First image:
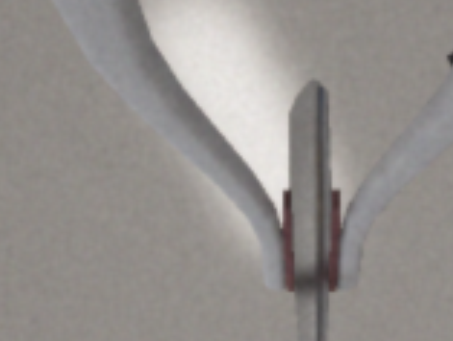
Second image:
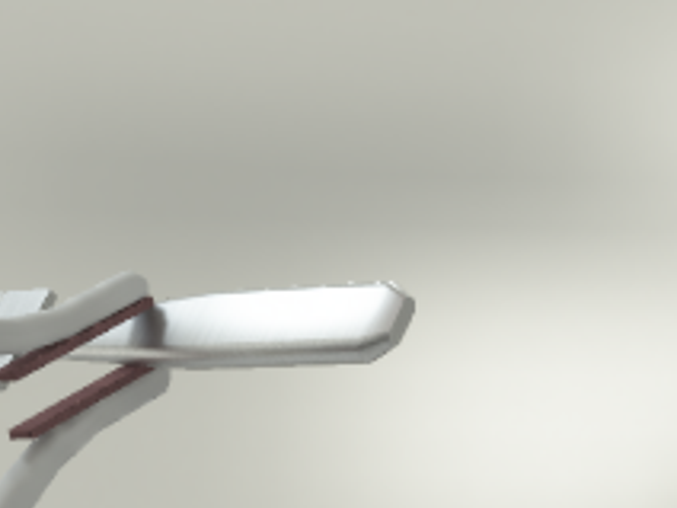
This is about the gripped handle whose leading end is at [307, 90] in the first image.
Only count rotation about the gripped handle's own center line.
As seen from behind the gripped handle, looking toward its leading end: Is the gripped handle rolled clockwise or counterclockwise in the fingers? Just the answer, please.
Clockwise
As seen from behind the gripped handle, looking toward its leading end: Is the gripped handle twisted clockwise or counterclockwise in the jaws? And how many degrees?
Clockwise, 31°
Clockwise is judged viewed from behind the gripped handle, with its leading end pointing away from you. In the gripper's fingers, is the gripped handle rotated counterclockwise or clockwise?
Clockwise
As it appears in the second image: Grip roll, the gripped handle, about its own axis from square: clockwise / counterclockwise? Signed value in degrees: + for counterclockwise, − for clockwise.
31
